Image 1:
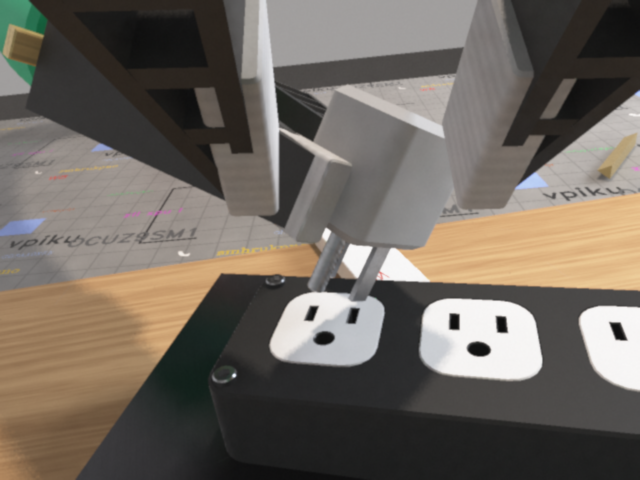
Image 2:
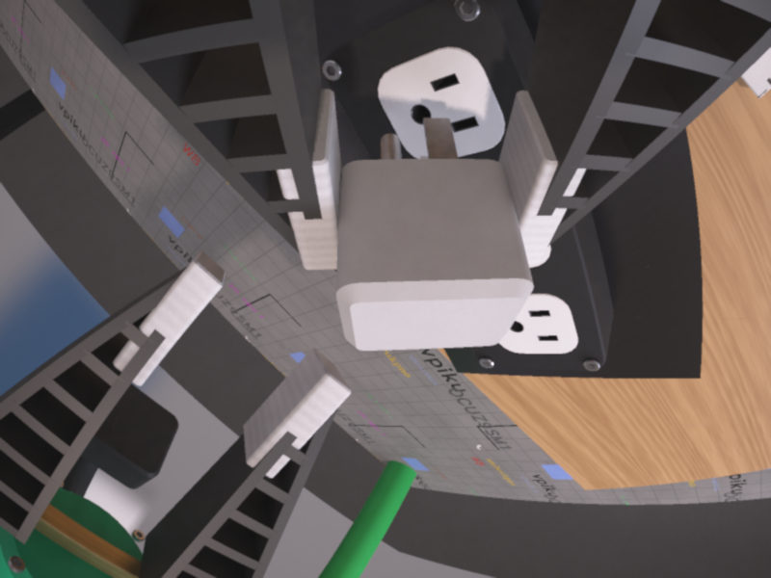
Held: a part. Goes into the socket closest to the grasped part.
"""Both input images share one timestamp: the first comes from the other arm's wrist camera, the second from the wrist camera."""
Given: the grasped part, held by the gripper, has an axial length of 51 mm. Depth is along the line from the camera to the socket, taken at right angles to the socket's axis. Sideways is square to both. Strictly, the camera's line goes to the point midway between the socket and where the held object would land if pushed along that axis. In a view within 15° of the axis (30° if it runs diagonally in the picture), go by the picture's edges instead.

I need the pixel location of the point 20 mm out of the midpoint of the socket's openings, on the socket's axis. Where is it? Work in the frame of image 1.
[321, 266]
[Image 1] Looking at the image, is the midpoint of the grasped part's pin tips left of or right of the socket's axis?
Right
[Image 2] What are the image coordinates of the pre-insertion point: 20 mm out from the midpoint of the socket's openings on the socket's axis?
[408, 138]
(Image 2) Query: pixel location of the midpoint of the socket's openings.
[438, 108]
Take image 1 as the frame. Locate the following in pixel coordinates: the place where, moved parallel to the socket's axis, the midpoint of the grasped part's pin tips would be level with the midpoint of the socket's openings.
[333, 330]
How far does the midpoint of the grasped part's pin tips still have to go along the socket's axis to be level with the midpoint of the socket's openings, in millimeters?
14.4 mm
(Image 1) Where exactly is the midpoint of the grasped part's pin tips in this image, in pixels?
[329, 289]
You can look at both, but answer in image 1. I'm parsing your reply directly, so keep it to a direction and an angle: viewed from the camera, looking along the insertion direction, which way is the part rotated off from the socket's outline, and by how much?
clockwise 33.4°
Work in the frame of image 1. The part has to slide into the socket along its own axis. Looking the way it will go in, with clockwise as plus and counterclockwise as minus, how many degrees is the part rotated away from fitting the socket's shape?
+33.4°
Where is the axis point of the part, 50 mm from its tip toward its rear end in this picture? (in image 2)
[432, 321]
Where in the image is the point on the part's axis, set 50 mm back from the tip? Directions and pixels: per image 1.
[408, 116]
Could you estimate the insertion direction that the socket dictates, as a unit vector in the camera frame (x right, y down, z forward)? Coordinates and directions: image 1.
[0.10, 0.87, 0.48]
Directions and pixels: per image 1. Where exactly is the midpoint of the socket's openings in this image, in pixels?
[328, 325]
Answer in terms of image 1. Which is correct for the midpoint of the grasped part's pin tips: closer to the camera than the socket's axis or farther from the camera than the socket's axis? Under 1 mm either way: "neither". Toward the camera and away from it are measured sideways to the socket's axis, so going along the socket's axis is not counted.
Closer
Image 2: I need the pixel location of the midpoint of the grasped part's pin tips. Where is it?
[413, 139]
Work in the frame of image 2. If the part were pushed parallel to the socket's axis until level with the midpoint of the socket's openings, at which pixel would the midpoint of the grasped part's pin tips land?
[434, 117]
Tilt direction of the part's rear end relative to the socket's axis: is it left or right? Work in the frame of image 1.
Right
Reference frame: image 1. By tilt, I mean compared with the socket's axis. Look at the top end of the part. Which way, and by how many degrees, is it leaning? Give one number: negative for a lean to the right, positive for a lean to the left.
-29.3°
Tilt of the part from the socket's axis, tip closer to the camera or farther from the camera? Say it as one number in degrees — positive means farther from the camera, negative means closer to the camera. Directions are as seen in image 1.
-10.6
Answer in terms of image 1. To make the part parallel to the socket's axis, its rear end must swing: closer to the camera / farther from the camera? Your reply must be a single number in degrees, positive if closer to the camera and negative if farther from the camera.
10.6
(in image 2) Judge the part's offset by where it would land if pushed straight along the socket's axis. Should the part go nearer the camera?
Yes
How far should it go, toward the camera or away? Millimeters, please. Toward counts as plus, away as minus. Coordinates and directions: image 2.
+3.0 mm
